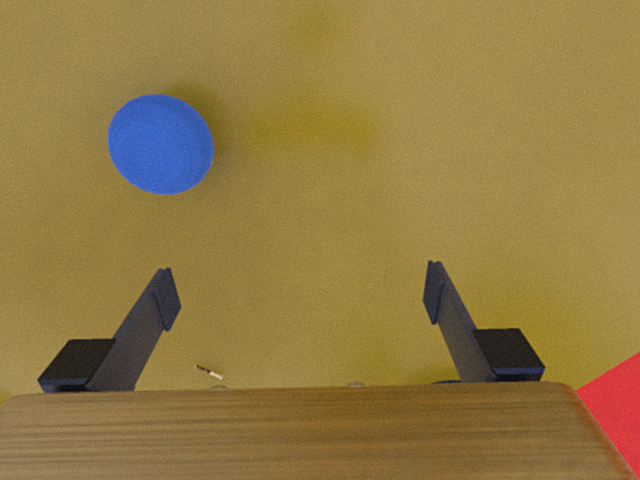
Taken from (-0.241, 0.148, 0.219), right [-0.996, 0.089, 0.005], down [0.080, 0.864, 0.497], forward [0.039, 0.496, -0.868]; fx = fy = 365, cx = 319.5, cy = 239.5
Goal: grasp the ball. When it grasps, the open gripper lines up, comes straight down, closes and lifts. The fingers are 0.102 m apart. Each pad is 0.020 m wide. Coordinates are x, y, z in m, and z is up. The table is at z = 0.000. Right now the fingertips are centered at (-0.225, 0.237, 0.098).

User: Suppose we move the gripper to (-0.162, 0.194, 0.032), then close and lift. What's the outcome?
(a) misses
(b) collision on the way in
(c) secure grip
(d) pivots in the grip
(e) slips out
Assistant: c
